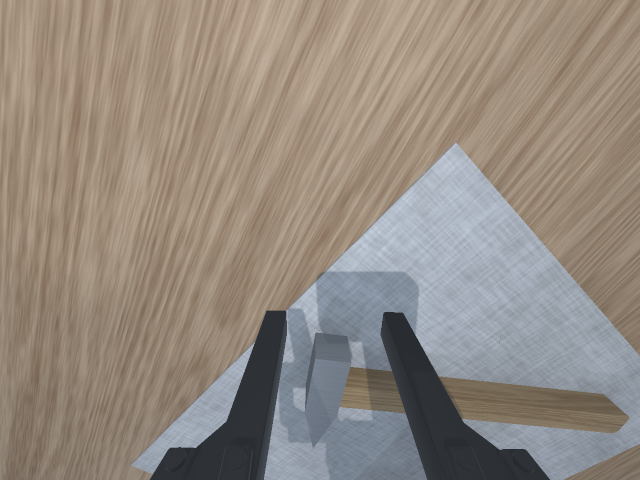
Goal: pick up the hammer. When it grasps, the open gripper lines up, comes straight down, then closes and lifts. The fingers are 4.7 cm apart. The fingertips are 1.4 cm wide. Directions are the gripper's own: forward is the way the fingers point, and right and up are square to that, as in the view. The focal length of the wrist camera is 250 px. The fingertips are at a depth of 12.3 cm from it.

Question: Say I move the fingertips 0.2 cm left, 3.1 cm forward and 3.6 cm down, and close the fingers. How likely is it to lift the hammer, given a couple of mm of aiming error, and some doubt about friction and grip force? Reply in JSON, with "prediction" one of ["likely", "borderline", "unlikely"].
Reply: {"prediction": "borderline"}
